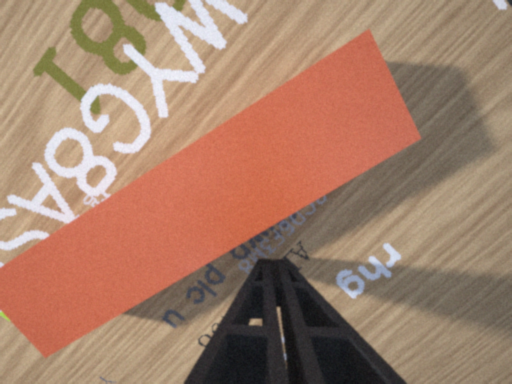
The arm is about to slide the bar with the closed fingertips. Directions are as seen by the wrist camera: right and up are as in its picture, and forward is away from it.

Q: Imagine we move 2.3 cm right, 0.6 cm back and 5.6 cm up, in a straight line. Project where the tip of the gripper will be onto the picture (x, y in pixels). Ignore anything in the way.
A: (329, 134)

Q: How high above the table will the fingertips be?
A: 0.0 cm

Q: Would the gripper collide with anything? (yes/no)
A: yes
